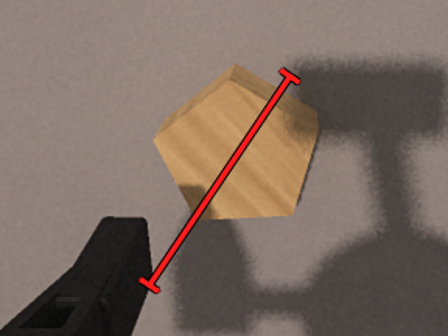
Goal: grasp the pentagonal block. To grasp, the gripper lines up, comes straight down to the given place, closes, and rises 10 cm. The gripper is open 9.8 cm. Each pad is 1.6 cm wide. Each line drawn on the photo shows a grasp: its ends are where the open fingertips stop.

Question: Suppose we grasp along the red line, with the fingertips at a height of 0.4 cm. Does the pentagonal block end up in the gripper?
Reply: Yes
